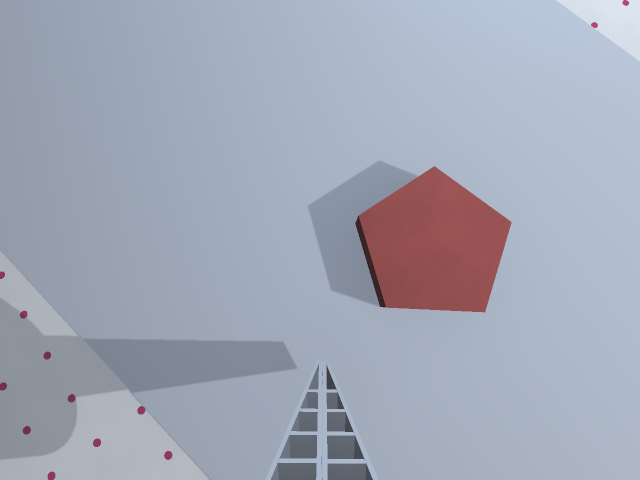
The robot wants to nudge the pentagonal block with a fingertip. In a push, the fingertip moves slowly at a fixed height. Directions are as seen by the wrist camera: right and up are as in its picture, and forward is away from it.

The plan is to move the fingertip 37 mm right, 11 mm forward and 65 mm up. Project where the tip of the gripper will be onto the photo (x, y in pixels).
(398, 229)

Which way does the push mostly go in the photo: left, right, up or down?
up

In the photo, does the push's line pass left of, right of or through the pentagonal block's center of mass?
Left of it

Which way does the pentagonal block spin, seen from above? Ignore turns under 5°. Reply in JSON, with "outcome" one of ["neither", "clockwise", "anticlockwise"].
{"outcome": "clockwise"}
